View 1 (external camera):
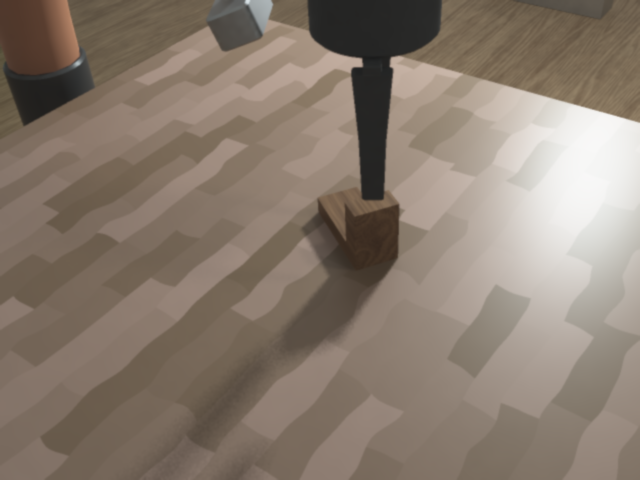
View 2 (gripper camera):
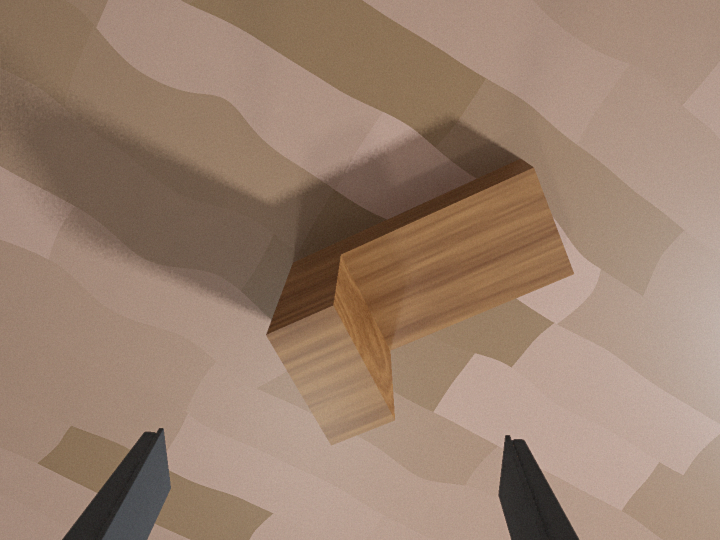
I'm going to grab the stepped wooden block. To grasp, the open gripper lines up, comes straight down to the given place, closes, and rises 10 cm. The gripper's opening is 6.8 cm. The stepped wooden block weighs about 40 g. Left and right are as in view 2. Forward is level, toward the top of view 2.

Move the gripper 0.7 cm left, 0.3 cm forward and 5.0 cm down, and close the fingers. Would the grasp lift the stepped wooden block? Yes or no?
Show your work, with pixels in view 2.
Open fingertips: (199, 335) and (440, 339)
Their height above the table: 3.2 cm
Way in: clear.
The fingers overlap it by 2.1 cm from their tips.
Width at the pads: 2.6 cm
Once gripped, the pads press on it head-on.
Weight: about 40 g
Center of mass: (396, 294), 1.9 cm horizontally from the middle of where it's gripped
The pads can hold that.
Answer: Yes
